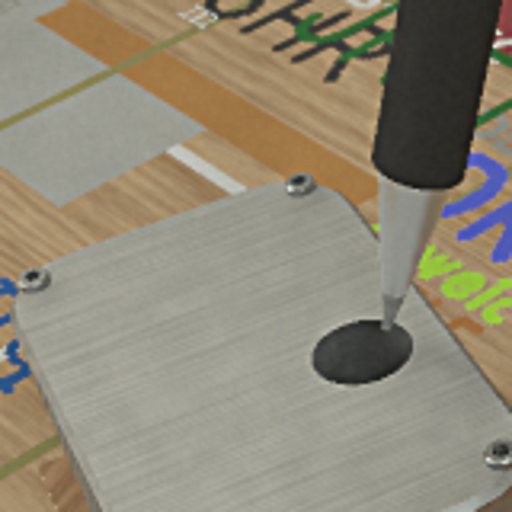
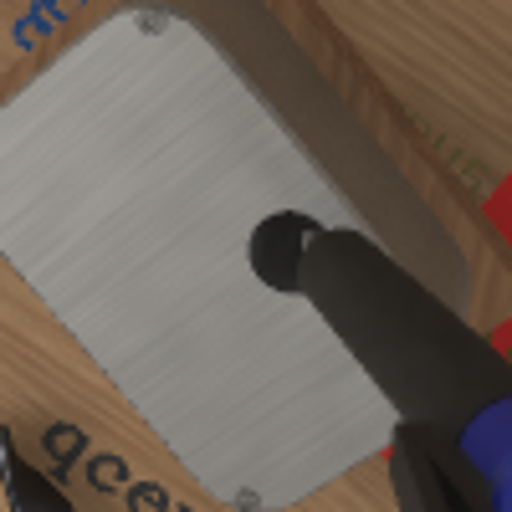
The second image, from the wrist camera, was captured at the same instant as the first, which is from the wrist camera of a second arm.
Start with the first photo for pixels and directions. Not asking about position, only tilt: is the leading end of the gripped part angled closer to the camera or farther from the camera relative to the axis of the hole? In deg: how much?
Farther, 0.1°

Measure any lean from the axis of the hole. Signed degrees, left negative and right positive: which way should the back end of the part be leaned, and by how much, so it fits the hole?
-20.1°

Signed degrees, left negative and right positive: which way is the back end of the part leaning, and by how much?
+20.1°

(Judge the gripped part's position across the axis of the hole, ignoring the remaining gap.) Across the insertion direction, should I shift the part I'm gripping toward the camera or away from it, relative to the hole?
I should shift it toward the camera.
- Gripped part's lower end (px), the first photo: [386, 328]
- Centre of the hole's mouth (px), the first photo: [362, 351]
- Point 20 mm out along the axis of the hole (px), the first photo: [331, 230]
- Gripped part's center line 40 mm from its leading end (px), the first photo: [438, 63]
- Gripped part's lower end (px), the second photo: [307, 237]
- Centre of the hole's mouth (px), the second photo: [291, 253]
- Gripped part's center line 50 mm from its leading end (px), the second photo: [378, 310]
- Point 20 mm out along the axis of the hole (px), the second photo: [270, 298]
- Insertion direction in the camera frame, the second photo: [0.31, -0.47, 0.82]
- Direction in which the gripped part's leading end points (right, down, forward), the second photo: [0.01, -0.34, 0.94]
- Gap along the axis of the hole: 2 mm
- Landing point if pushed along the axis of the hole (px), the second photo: [308, 233]
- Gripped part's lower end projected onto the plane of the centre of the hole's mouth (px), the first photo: [388, 337]

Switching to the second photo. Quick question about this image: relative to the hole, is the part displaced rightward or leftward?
It's displaced rightward.
